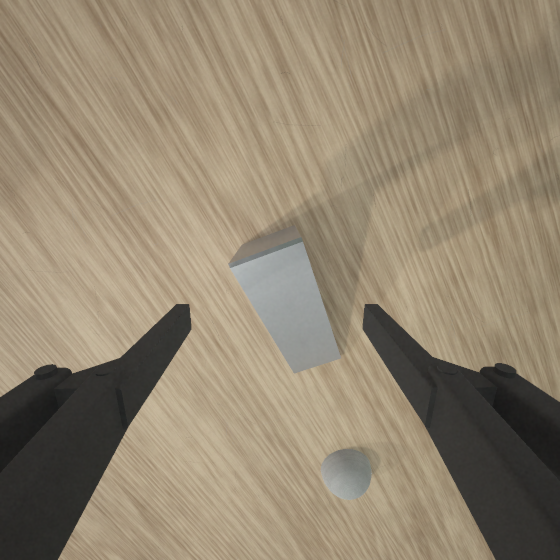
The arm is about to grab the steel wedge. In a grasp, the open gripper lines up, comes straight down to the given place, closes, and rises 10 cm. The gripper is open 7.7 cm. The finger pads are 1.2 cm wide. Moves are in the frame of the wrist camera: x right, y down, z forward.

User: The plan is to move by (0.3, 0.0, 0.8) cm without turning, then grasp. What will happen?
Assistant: The fingers miss it, and close on air.

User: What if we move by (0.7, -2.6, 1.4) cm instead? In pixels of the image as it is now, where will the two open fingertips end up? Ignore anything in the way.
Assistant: (214, 261) and (370, 261)

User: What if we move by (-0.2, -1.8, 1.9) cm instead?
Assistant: (198, 277) and (349, 277)
